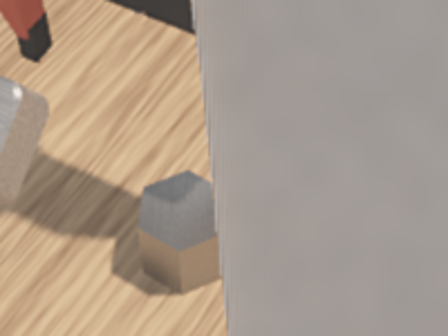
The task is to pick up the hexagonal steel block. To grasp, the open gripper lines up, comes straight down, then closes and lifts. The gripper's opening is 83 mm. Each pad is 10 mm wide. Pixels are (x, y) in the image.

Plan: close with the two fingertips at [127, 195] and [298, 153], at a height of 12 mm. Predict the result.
The fingers miss it, and close on air.
